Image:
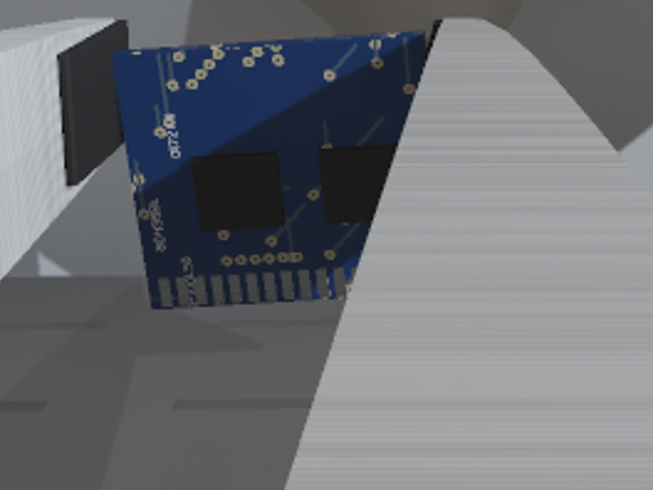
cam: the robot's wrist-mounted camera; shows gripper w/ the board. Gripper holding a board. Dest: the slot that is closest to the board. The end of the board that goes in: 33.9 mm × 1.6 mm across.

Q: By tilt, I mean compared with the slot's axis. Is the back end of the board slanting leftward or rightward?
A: It slants leftward.
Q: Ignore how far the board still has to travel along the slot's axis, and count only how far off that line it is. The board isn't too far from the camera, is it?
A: No, it isn't.
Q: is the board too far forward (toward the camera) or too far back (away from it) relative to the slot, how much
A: too far forward, 4 mm
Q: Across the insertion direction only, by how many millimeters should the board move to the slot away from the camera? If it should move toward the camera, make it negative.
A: +4 mm
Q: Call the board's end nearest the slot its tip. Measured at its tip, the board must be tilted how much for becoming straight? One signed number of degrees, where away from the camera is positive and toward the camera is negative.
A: -3°
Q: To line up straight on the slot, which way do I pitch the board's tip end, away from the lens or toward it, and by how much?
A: Toward the lens, 3°
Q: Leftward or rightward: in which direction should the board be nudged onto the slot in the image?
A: Rightward
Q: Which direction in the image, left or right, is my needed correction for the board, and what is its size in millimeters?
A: Right, 1 mm
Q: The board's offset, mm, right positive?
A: -1 mm
